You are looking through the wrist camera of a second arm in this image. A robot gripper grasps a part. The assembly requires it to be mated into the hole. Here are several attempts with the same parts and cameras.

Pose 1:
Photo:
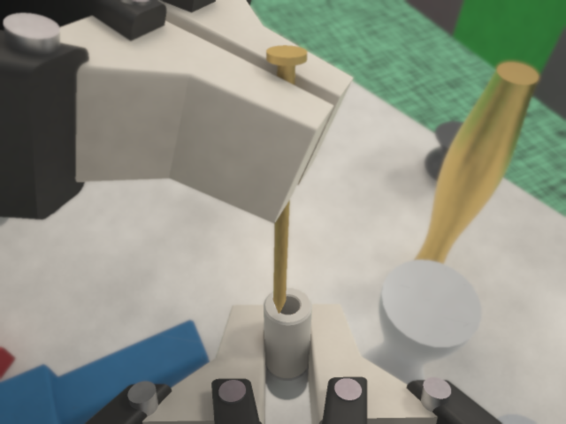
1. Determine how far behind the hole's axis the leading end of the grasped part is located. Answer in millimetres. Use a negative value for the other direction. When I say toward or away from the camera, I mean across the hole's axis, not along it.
-3
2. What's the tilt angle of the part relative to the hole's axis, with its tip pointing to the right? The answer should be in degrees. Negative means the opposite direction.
-1
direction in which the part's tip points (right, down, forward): [-0.03, 0.81, 0.59]

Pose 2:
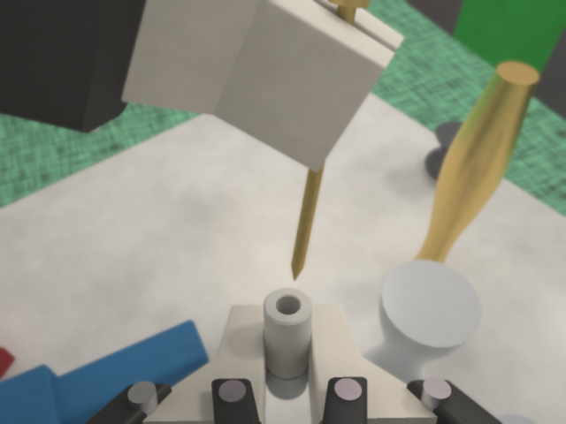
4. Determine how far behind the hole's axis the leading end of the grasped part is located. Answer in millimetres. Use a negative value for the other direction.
0
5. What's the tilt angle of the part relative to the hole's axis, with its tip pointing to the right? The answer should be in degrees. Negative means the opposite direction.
-7
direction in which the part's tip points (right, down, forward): [-0.13, 0.81, 0.57]

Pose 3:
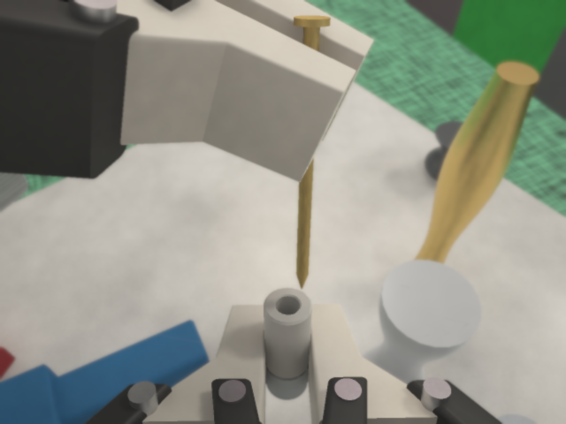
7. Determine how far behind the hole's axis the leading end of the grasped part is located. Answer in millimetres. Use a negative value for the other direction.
2
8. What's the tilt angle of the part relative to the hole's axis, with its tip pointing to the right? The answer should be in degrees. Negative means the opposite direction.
0
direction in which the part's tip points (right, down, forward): [-0.01, 0.87, 0.49]

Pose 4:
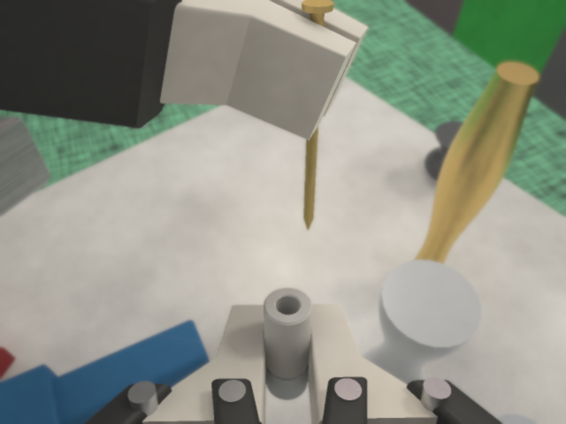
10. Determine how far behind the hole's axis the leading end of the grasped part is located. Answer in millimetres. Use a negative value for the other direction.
21
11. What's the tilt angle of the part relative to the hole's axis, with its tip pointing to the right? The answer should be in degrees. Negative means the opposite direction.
0
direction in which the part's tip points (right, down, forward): [0.00, 0.79, 0.61]

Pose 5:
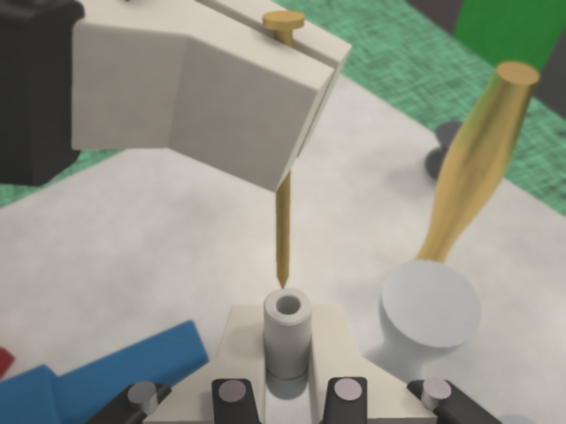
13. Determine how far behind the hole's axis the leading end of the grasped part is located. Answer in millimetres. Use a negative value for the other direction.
0
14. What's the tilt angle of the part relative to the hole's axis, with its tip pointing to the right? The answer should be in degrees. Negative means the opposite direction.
0
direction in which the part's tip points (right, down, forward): [0.00, 0.79, 0.61]

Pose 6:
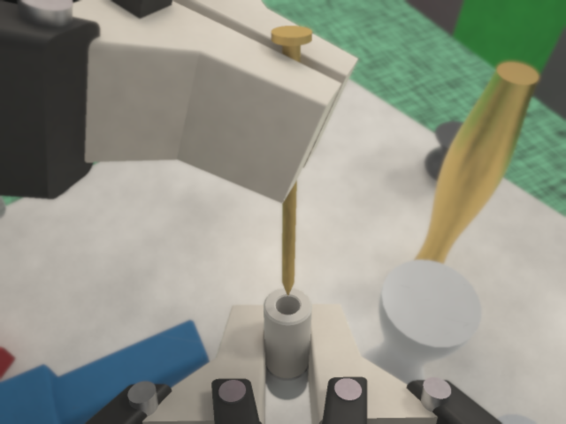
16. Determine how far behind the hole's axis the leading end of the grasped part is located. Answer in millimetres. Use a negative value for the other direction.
0
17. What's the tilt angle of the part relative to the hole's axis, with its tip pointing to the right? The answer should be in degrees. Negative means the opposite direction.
0
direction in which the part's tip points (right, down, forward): [0.00, 0.79, 0.61]

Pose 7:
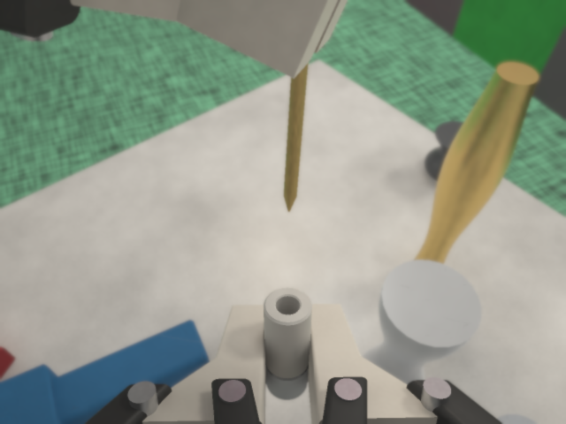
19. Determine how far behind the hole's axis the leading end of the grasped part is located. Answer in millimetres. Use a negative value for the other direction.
4
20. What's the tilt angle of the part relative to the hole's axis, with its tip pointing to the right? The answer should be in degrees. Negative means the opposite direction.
-3
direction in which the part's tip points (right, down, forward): [-0.05, 0.78, 0.62]

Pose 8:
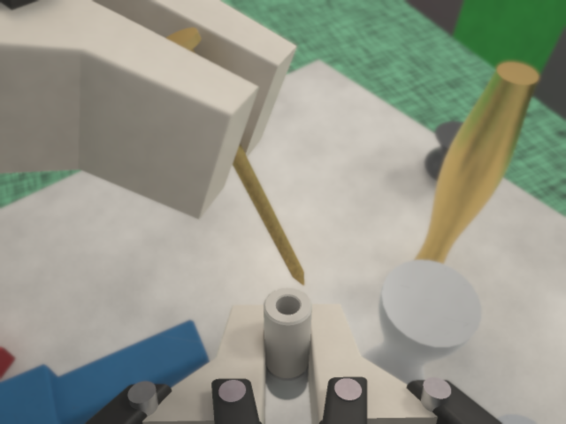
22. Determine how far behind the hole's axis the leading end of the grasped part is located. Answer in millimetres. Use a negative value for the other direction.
-1
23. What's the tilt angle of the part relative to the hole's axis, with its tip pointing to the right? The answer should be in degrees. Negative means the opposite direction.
19
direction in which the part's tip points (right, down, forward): [0.33, 0.69, 0.64]
